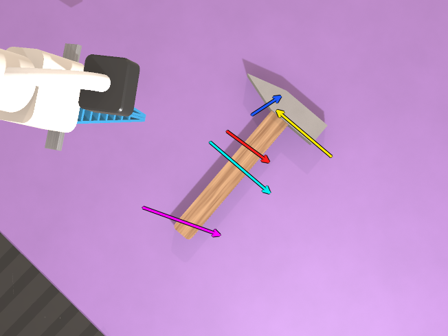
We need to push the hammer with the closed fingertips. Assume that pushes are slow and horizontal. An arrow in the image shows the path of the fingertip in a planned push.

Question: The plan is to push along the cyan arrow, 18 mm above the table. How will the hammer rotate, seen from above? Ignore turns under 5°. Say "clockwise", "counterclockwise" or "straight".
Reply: counterclockwise
